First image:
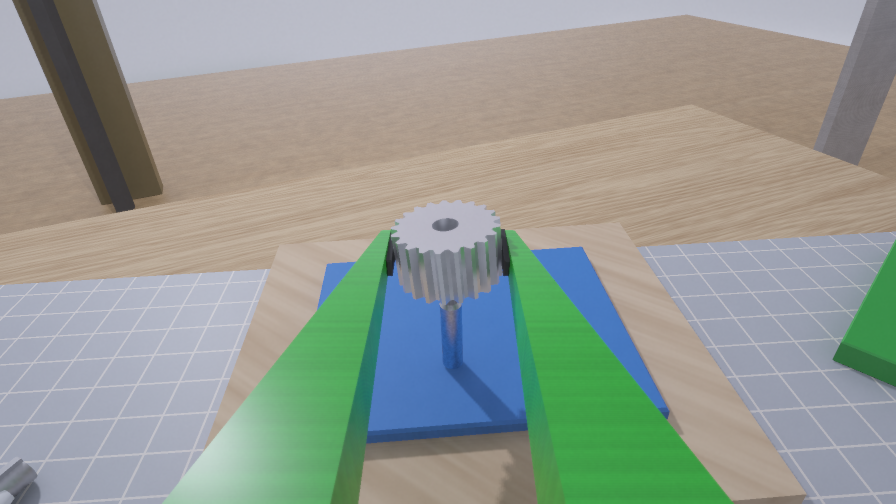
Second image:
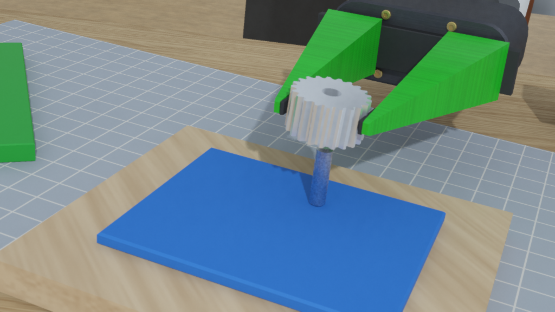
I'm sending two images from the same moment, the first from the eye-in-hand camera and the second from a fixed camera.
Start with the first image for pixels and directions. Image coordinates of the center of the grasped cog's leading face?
(450, 272)
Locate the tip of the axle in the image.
(450, 300)
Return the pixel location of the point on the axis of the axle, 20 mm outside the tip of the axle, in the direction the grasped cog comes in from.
(448, 244)
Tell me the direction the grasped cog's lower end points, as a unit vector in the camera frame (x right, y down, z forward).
[0.09, 0.85, 0.52]
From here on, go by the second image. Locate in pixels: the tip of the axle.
(325, 146)
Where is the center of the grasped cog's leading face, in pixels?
(324, 130)
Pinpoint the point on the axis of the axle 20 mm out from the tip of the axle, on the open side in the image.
(332, 100)
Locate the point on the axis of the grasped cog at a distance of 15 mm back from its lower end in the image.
(330, 95)
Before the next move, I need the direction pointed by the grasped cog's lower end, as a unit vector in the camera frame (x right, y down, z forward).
[-0.15, 0.87, 0.46]
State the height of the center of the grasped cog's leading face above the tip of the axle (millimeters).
8.0 mm
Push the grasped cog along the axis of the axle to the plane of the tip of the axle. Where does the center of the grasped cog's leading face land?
(321, 149)
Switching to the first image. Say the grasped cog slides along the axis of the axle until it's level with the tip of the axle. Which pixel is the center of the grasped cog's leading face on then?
(451, 294)
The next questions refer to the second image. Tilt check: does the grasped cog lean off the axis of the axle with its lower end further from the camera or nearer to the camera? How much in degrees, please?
Further, 2°
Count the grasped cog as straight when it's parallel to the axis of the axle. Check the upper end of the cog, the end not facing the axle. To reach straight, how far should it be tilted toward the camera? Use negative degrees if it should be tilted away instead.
-2°
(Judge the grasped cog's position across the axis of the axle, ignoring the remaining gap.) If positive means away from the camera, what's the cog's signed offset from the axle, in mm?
-3.0 mm
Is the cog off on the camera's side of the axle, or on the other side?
the camera's side
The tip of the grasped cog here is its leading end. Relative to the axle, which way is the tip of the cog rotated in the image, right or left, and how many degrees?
Left, 3 degrees
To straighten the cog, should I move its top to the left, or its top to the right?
Top to the left
